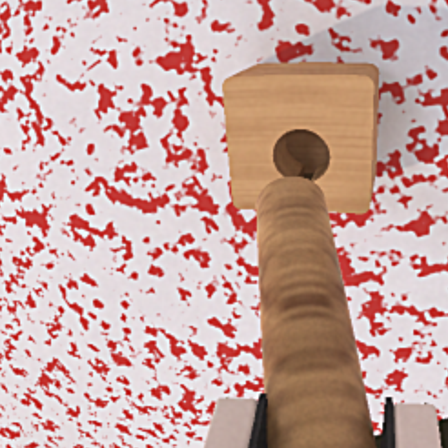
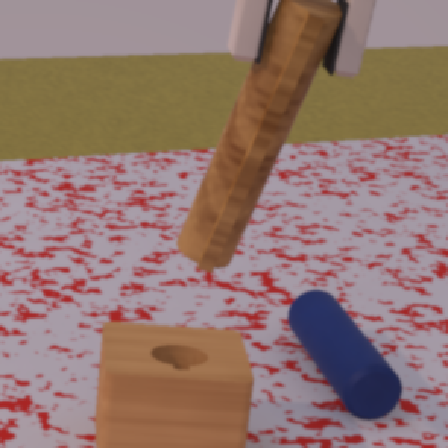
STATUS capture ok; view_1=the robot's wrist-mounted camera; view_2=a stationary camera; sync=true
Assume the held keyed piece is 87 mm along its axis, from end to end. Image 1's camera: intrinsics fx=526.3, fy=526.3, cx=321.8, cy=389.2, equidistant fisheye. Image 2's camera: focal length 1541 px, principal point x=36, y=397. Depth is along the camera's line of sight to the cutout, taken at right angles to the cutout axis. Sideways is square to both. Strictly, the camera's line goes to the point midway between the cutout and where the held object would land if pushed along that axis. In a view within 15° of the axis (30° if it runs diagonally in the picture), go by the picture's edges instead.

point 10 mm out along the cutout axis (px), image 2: x=182, y=326
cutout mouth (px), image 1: x=301, y=156
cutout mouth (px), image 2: x=179, y=355
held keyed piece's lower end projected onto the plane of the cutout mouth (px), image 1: x=313, y=164

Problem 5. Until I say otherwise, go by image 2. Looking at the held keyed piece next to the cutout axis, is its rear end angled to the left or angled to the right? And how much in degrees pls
right, 16 deg

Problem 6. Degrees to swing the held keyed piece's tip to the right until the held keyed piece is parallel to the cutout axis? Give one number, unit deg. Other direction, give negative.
+16
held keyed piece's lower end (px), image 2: x=203, y=251

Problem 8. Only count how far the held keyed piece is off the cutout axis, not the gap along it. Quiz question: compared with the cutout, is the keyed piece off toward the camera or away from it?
Toward it

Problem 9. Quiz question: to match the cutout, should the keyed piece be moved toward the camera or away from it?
Away from it
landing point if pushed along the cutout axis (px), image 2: x=191, y=359
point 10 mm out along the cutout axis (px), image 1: x=295, y=165
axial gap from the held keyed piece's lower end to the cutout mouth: 36.9 mm
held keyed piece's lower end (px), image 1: x=291, y=206
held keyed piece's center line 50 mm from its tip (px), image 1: x=308, y=346

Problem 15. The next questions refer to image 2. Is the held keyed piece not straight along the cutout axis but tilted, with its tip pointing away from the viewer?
yes

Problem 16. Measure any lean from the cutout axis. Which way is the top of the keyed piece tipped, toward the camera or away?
toward
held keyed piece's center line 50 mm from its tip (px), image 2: x=264, y=113
